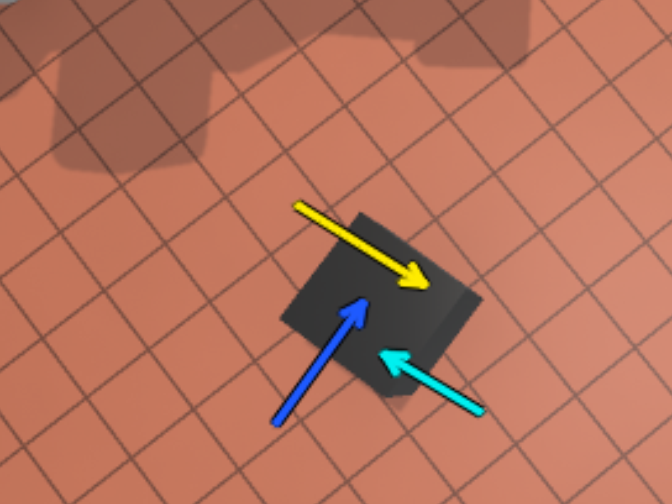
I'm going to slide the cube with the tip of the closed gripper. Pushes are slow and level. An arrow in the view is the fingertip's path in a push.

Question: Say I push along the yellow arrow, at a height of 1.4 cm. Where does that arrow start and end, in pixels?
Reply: From [297, 205] to [423, 284]

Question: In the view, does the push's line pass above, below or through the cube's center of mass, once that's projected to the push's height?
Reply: Above it

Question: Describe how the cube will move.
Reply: It slides, and turns clockwise by about 40° (seen from above).
